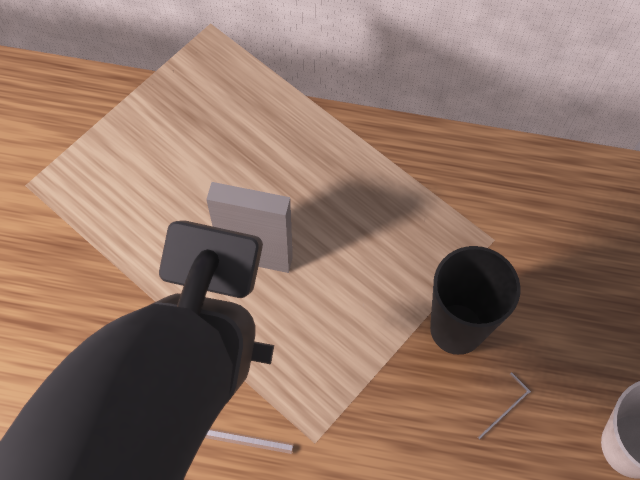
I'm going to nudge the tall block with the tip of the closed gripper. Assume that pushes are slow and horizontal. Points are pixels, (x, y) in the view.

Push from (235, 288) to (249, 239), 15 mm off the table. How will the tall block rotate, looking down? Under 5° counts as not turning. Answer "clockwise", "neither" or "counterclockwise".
clockwise

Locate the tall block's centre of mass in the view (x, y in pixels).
(252, 230)
